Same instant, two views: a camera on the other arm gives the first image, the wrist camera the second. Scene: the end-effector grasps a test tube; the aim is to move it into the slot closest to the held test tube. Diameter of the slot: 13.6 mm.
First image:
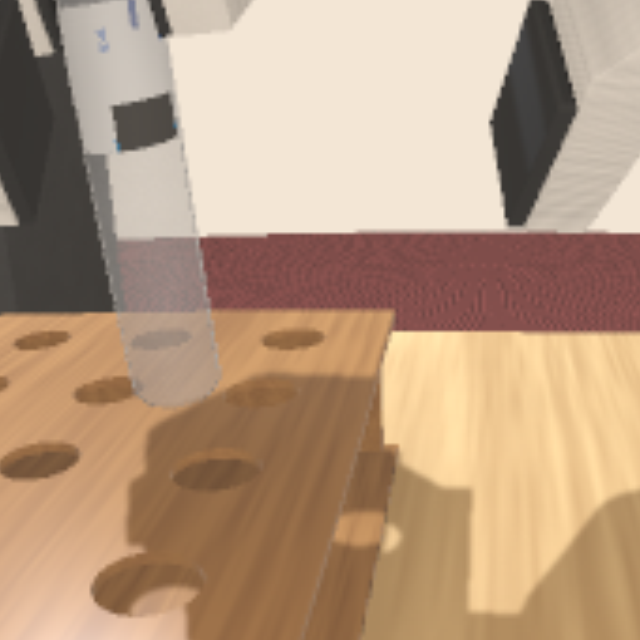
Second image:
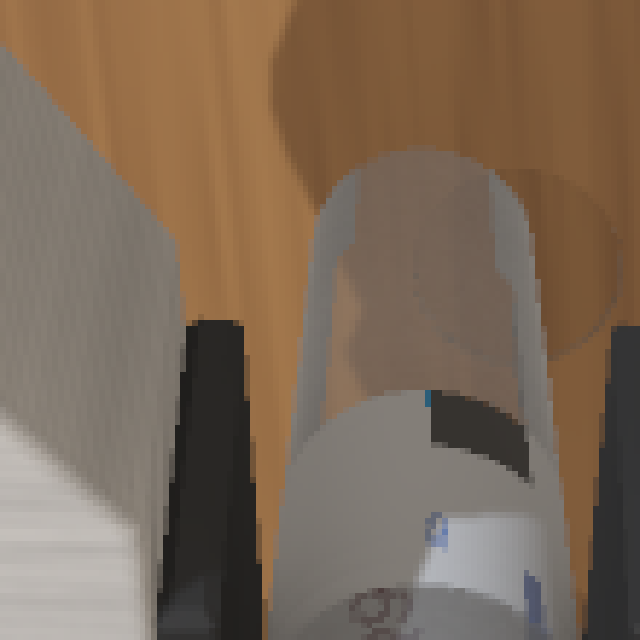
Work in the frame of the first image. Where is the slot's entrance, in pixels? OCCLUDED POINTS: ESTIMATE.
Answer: [215, 468]
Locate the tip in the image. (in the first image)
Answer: [177, 386]
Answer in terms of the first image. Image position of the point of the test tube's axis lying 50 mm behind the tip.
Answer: [115, 45]
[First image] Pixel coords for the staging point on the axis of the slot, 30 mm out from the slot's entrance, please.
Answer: [193, 268]
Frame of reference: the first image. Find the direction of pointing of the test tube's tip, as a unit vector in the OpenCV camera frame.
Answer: [0.12, 0.87, 0.48]
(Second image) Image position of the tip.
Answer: [422, 243]
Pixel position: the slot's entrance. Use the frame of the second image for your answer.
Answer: [517, 268]
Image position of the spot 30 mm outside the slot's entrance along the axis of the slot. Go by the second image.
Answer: [536, 380]
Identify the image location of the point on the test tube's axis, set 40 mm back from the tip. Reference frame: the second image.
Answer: [422, 542]
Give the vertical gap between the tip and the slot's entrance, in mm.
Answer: 11 mm
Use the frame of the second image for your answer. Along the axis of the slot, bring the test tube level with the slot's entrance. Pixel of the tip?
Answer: [423, 211]
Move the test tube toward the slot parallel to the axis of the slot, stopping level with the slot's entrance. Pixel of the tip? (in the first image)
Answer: [186, 454]
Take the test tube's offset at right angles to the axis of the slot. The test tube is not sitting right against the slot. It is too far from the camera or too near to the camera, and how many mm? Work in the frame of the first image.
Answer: Too far from the camera, by 6 mm.
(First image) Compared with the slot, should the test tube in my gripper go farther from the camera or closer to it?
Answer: It should go closer to the camera.
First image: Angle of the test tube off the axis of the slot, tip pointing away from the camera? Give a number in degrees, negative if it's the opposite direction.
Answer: 8
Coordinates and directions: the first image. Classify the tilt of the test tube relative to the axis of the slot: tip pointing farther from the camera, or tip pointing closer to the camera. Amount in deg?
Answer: Farther, 8 deg
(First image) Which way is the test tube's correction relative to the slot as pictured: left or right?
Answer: Right
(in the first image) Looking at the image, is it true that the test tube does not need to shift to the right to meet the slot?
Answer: No
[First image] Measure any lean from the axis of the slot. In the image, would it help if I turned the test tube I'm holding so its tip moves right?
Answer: No
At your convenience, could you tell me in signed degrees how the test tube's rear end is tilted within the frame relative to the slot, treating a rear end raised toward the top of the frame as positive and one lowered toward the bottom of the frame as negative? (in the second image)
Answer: -9°
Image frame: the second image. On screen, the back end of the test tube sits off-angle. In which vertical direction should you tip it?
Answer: Up
